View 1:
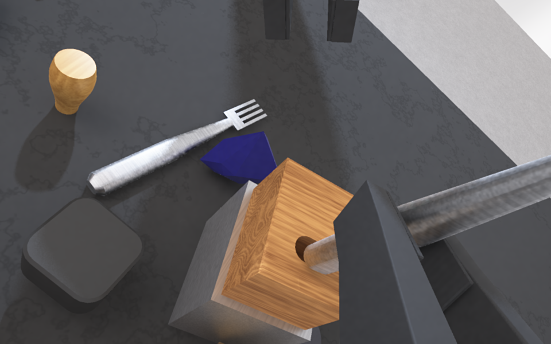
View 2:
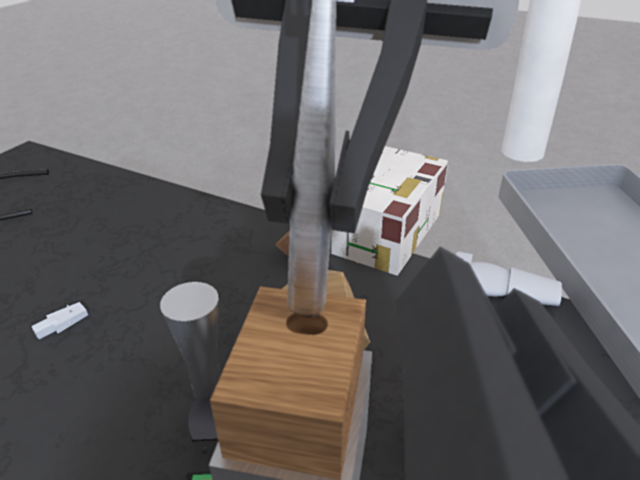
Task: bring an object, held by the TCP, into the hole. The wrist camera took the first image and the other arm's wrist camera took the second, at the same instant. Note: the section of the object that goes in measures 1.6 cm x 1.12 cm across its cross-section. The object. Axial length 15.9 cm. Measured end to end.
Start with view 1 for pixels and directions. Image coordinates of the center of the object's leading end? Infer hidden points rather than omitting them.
[314, 260]
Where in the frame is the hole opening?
[311, 251]
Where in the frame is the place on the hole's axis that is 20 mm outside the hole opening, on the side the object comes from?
[339, 236]
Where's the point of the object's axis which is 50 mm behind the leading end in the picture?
[391, 233]
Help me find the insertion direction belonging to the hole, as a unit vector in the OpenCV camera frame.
[-0.51, 0.45, 0.73]
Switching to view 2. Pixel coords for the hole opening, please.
[306, 323]
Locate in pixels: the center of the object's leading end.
[305, 312]
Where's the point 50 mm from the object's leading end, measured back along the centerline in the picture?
[312, 205]
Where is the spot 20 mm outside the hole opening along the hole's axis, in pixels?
[305, 286]
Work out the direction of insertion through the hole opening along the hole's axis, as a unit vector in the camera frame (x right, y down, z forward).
[0.01, 0.81, 0.59]
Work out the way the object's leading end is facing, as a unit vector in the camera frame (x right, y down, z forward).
[-0.06, 0.88, 0.48]
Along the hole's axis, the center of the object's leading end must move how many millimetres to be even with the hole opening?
1.6 mm
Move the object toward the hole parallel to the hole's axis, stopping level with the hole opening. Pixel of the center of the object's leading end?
[305, 315]
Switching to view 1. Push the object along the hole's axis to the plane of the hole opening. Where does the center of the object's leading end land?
[312, 261]
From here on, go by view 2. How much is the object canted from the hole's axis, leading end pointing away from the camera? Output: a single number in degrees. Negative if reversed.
-7
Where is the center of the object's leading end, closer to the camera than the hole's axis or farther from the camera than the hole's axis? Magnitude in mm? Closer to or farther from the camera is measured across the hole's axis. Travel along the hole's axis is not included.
Farther, 4.7 mm
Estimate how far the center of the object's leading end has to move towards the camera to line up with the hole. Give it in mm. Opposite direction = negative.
4.7
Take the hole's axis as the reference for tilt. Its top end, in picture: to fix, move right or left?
left
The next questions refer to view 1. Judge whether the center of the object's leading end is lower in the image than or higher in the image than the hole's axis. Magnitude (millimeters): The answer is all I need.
Lower, 4.2 mm
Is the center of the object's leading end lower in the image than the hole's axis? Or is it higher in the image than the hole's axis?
Lower
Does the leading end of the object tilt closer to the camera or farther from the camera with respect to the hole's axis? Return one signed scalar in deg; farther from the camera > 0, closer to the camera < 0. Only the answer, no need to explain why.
8
